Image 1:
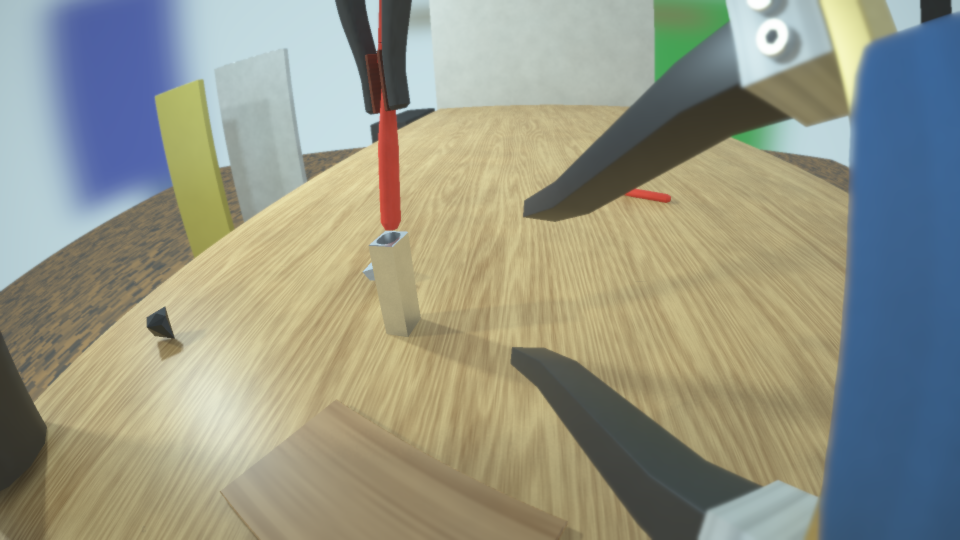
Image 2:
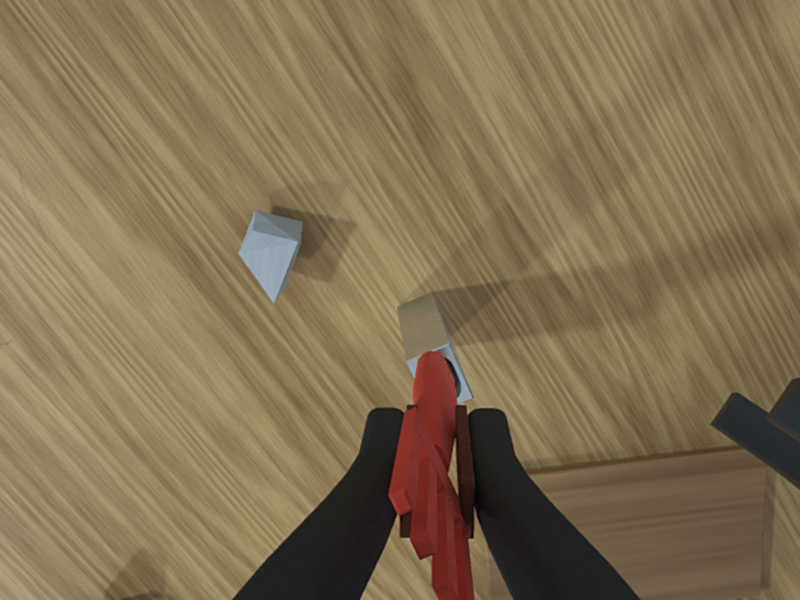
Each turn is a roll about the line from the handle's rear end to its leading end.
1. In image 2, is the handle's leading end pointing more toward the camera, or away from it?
Away
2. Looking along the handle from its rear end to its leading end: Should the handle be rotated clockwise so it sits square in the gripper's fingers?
Yes
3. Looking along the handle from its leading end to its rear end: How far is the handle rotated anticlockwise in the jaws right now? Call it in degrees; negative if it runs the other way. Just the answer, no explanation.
-25
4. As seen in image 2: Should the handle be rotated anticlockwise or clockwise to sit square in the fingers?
Clockwise
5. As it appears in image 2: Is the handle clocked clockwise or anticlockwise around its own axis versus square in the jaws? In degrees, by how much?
Anticlockwise, 25°
